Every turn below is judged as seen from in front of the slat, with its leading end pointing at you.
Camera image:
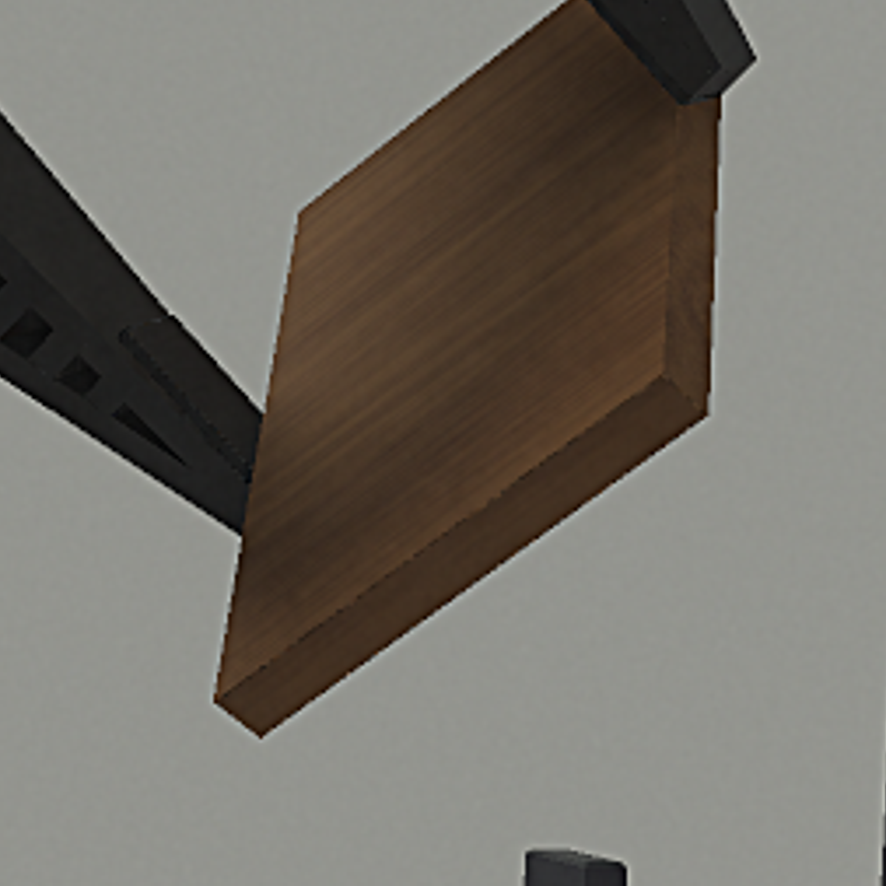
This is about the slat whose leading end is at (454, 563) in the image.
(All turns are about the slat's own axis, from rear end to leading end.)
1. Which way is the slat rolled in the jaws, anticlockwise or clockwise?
Clockwise
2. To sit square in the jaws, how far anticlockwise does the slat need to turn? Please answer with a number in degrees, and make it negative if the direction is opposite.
5
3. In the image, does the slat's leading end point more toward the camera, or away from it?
Toward
